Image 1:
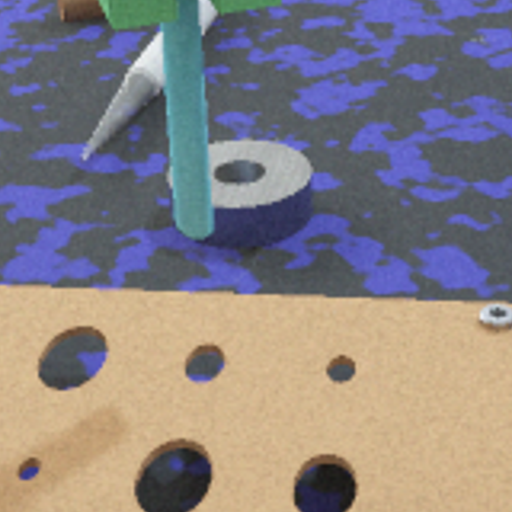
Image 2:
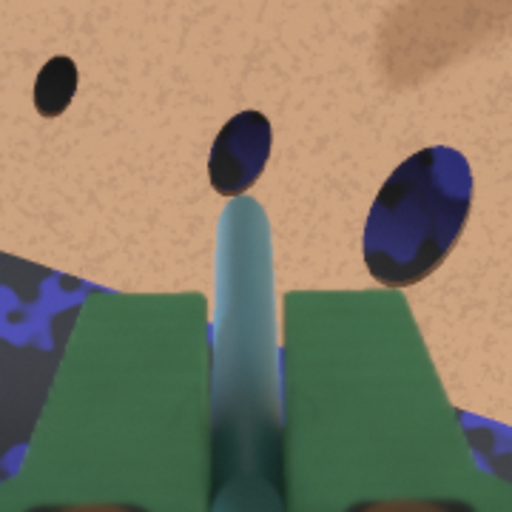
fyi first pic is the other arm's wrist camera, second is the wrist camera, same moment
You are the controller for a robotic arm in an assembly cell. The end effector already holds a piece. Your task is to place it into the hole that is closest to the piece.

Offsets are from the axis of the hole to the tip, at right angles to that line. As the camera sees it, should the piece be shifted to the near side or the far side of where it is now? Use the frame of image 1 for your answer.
the far side
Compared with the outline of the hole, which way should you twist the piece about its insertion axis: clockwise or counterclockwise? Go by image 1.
Twist it clockwise.
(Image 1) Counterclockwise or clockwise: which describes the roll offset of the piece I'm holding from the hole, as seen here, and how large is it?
Counterclockwise, 22.1°.
